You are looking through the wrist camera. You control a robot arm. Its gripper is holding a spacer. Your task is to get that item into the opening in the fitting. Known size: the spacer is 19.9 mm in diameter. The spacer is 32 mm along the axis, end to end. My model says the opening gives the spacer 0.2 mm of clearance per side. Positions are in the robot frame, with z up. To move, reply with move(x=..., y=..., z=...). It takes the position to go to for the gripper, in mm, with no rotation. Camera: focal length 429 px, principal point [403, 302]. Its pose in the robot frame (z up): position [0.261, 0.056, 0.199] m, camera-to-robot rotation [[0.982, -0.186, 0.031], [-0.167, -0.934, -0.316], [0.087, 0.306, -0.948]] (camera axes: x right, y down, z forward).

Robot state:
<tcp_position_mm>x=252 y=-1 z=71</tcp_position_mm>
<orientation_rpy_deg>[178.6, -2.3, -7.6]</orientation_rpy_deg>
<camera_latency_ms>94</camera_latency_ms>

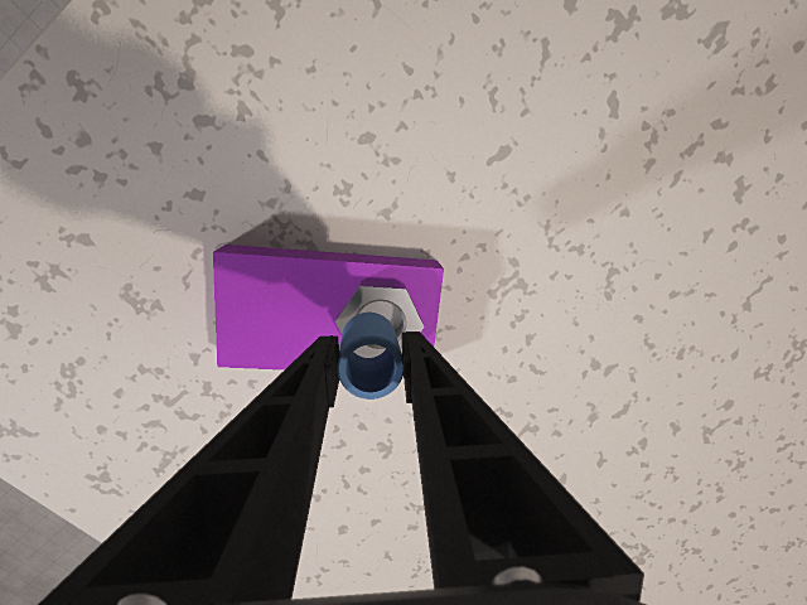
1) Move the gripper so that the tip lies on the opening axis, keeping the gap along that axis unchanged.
move(x=256, y=-7, z=71)
